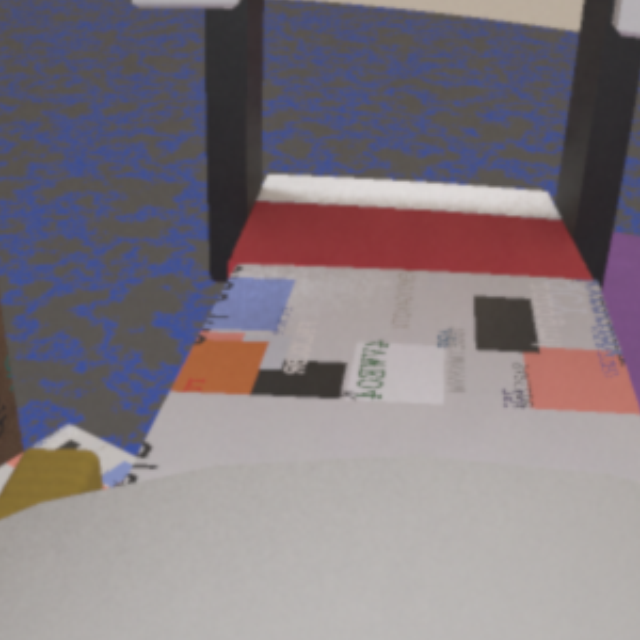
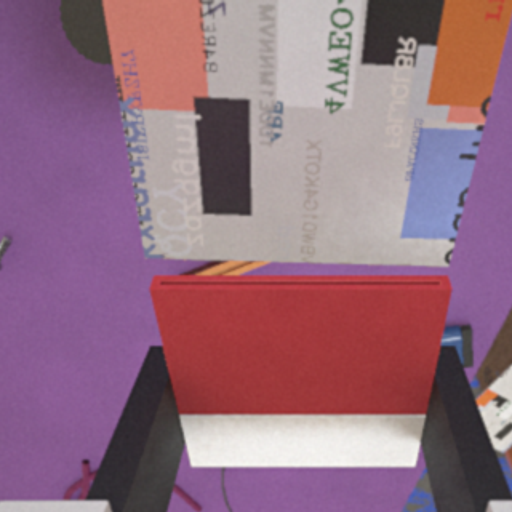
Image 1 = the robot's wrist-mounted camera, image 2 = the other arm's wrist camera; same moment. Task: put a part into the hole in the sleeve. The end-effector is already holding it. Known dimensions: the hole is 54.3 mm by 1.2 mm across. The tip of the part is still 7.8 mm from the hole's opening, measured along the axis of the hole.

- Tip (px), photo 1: (416, 273)
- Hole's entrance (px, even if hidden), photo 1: (412, 285)
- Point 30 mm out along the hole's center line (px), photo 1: (416, 365)
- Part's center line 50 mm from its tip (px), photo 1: (400, 443)
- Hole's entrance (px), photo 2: (300, 282)
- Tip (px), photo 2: (299, 261)
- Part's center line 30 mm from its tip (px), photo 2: (307, 77)
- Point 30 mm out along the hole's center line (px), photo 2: (298, 122)
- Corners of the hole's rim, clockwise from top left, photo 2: (167, 280), (434, 280), (435, 284), (165, 284)
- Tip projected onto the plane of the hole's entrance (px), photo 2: (299, 297)
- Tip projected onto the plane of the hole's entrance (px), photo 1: (415, 256)

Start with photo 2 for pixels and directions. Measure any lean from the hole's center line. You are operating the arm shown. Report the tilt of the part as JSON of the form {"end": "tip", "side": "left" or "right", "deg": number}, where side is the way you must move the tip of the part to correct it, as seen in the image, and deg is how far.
{"end": "tip", "side": "right", "deg": 3}

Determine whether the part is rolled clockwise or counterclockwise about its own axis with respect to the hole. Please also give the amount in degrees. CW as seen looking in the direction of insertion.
Counterclockwise, 2 degrees

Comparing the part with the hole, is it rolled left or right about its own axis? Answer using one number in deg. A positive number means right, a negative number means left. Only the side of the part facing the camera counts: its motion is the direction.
2

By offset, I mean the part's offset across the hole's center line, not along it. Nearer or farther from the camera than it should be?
nearer

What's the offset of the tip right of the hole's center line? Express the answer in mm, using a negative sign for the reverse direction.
-0.2

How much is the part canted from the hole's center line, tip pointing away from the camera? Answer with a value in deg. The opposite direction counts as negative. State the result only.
-1
